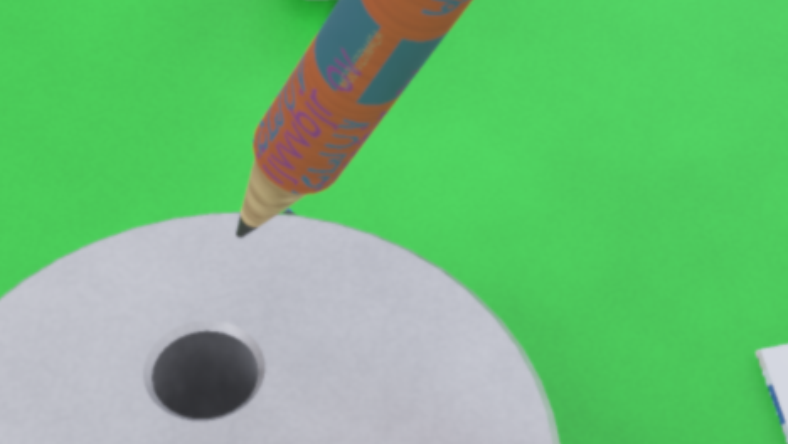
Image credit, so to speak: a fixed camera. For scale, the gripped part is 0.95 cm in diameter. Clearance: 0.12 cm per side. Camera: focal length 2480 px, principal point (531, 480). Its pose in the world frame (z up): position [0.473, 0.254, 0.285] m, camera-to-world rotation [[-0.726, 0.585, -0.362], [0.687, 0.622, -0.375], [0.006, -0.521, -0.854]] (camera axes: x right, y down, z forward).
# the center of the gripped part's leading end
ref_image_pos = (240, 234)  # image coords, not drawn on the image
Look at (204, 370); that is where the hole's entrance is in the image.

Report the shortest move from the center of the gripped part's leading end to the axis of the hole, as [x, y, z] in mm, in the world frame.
[8.4, 1.5, 0.0]

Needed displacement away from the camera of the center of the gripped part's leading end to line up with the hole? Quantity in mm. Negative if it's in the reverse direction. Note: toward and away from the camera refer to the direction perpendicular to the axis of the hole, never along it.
-6

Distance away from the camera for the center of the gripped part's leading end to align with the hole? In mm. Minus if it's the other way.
-6

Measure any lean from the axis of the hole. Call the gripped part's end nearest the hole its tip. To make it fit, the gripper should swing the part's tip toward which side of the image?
Right

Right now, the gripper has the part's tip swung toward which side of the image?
Left

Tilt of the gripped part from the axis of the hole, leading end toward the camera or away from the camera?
Away

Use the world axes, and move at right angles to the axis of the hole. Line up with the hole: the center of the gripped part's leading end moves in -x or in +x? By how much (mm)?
8 mm +x

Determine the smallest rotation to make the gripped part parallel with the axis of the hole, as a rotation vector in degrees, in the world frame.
[24, 7, 0]
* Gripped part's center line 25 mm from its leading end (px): (307, 138)
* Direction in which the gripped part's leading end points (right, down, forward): [-0.37, 0.29, 0.88]
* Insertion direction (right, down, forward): [-0.01, 0.52, 0.85]
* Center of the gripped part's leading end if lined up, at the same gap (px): (188, 286)
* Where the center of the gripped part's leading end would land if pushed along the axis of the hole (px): (253, 319)
